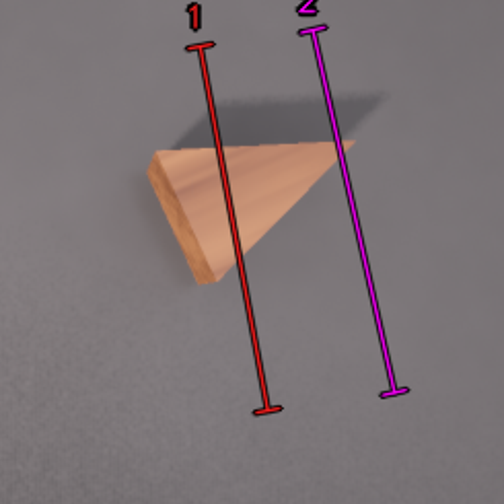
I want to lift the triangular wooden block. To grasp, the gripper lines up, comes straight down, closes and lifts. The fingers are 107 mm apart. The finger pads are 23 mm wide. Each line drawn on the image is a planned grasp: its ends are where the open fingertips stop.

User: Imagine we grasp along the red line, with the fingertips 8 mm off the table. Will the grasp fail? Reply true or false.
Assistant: false
